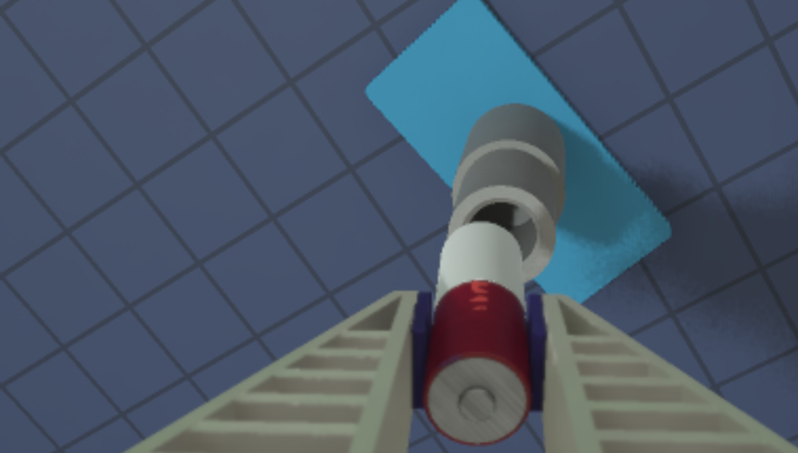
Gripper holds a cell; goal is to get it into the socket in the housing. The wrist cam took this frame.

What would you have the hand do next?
Tilt the cell's back end 4° to the left, pivoting on its tip. Move the cell 3 mm to the right and 11 mm further from the camera. Then slide it straight in.
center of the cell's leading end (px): (481, 259)
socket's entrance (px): (501, 237)
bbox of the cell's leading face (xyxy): [441, 221, 521, 296]
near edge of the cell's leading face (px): (488, 221)
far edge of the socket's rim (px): (495, 269)
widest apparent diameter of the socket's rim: 70 px
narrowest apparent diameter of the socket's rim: 65 px
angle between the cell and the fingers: 4°
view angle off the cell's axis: 22°
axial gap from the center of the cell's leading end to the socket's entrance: 42 mm
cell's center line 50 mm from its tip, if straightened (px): (452, 403)
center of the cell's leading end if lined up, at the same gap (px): (488, 320)
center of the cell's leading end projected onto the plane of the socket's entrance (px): (496, 185)
